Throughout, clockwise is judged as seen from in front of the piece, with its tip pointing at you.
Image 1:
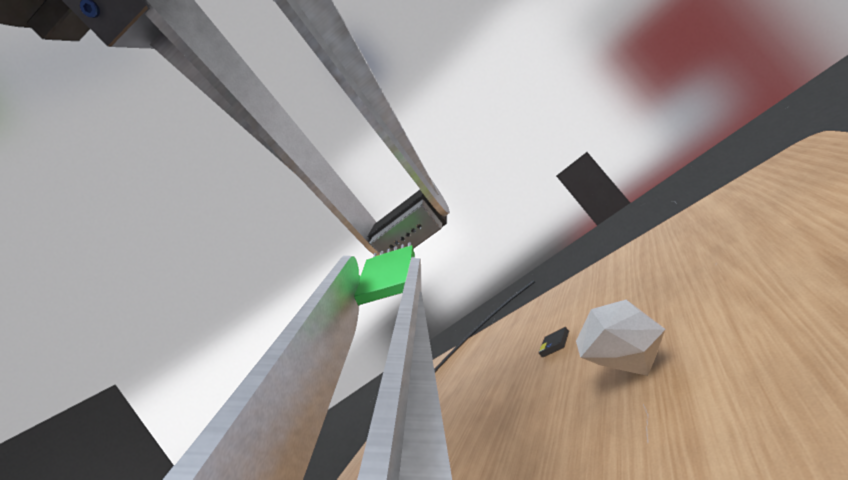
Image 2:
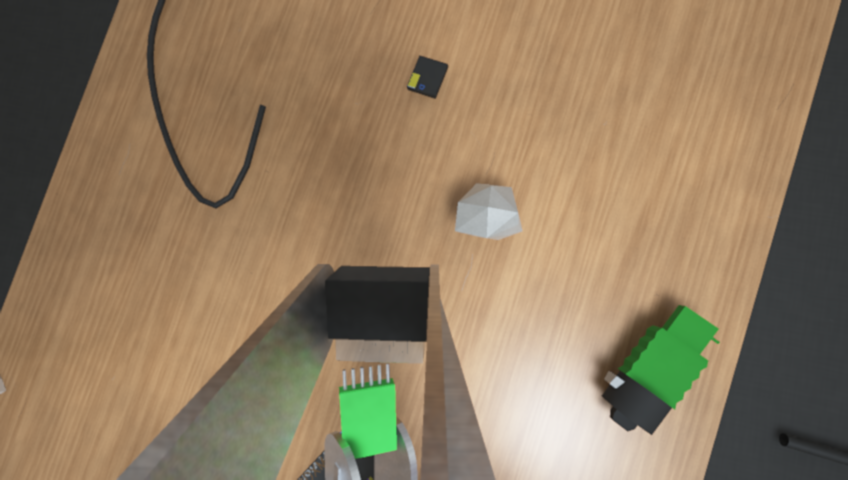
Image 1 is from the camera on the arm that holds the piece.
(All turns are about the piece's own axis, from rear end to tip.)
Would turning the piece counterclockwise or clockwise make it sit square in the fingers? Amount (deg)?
counterclockwise, 19 deg
